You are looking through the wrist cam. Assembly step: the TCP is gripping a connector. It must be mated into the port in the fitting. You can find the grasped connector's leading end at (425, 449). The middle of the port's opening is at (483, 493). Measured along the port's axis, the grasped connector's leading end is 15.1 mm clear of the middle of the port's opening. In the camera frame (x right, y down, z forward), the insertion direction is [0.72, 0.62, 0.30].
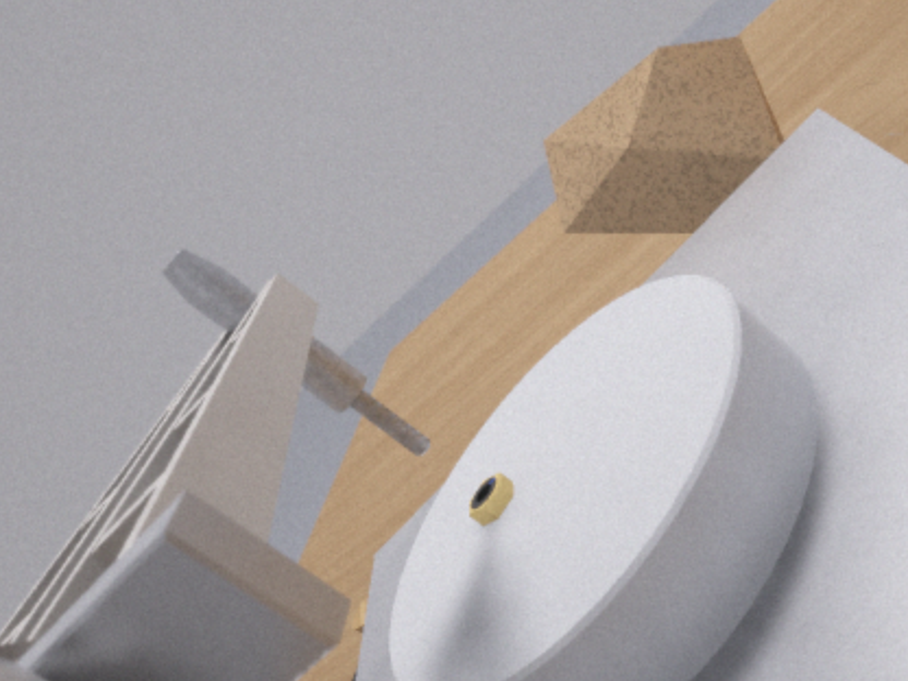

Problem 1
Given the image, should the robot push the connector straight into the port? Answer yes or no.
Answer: Yes. It's lined up and straight, so slide it straight in.
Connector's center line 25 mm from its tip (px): (323, 373)
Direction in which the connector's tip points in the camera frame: [0.72, 0.62, 0.30]
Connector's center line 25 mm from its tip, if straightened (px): (323, 373)
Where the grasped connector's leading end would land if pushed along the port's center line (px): (483, 493)
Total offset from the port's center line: 0.0 mm
